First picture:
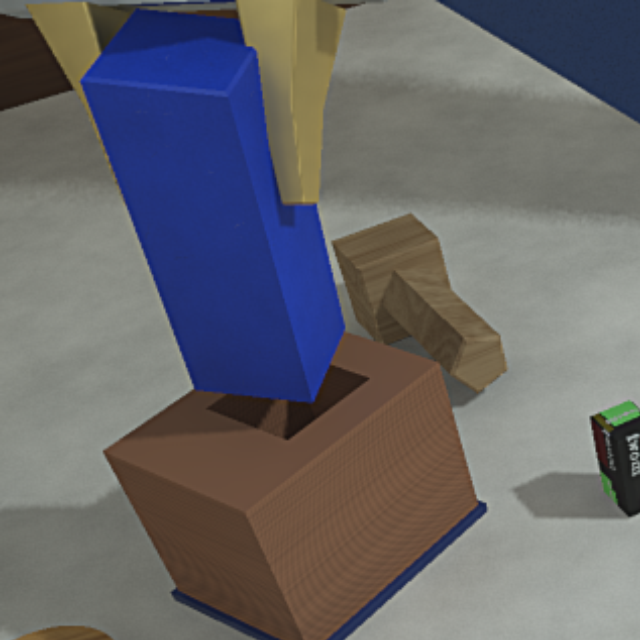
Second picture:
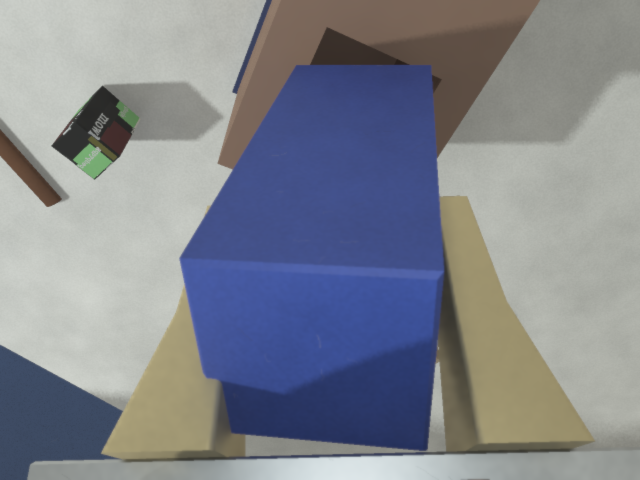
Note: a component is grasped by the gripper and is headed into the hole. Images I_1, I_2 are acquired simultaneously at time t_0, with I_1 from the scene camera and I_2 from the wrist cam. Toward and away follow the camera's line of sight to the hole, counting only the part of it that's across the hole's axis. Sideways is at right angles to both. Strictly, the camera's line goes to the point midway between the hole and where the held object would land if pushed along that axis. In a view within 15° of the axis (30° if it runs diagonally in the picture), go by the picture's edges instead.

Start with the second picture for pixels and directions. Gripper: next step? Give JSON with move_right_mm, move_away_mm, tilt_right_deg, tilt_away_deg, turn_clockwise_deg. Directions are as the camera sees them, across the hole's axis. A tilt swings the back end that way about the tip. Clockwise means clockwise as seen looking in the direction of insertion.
{"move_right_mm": -1.0, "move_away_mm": -0.3, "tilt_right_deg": 7, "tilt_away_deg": 6, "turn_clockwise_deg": 27}
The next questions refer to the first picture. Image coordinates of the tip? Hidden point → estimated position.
(272, 360)
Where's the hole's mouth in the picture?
(288, 393)
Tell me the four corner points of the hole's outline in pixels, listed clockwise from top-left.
(205, 408), (289, 350), (370, 378), (287, 440)
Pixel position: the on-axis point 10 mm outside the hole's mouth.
(277, 364)
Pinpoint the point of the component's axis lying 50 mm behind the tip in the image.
(225, 203)
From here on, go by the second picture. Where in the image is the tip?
(362, 127)
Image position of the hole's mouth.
(357, 108)
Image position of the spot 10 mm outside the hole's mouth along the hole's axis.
(358, 124)
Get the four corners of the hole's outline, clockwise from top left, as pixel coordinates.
(326, 26), (442, 79), (382, 178), (277, 136)
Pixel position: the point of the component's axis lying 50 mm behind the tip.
(342, 222)
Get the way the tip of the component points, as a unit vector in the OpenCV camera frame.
[0.14, -0.54, 0.83]
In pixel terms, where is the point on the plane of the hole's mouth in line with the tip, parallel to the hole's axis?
(360, 109)
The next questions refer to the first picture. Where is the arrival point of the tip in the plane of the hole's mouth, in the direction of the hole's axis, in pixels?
(285, 393)
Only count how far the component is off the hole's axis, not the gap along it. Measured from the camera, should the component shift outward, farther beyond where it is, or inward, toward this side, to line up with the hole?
Inward
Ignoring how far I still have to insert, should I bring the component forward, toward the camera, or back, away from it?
I should bring it forward.
